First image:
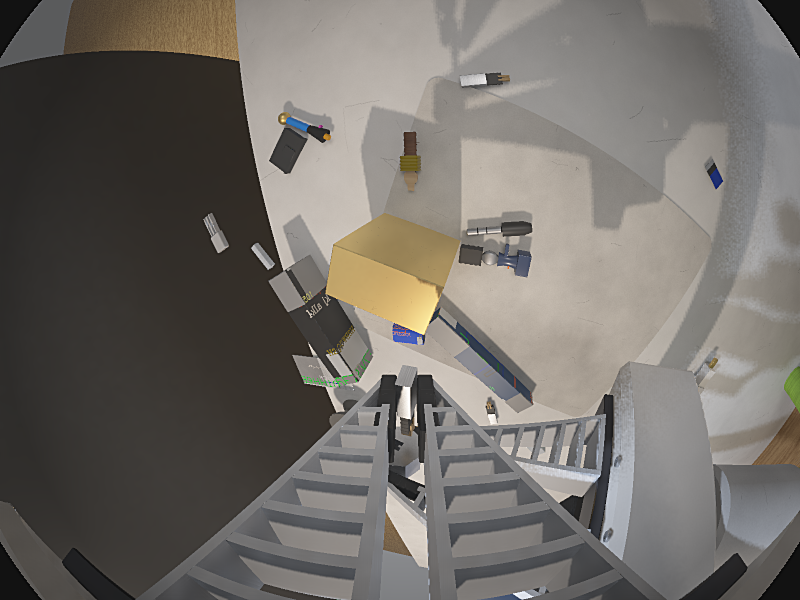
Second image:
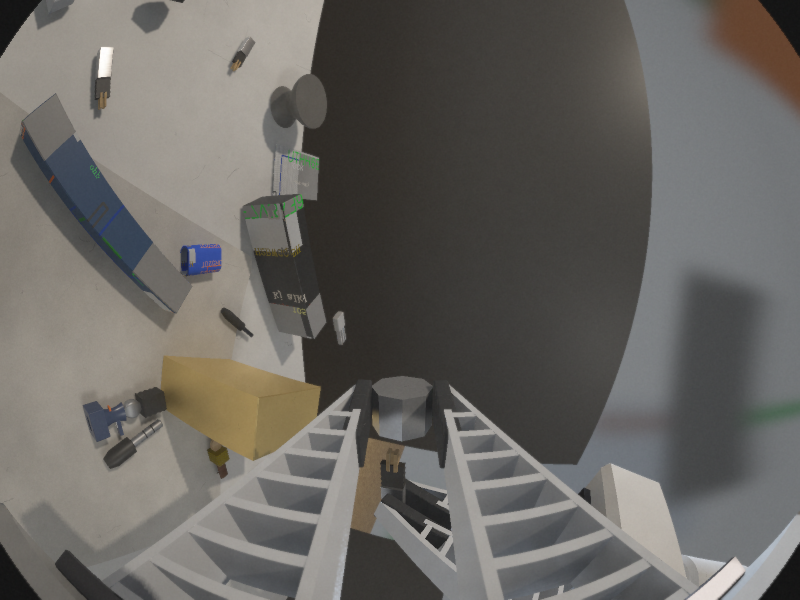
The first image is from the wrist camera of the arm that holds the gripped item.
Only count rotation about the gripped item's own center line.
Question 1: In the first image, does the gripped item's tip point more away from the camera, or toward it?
Away
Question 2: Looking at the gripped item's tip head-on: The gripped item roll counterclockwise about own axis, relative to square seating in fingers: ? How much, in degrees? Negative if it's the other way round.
16
